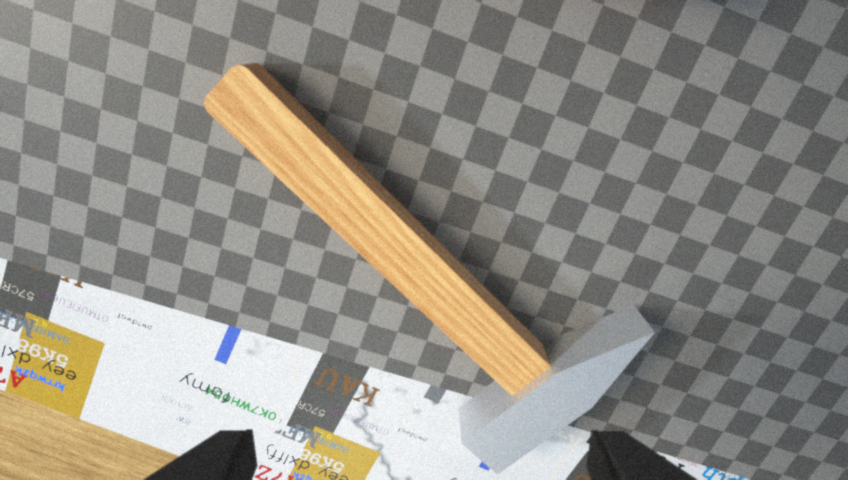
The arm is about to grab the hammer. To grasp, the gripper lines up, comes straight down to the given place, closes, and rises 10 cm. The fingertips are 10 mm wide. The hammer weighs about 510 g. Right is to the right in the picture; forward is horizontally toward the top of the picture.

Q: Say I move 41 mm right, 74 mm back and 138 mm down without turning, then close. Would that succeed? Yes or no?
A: No
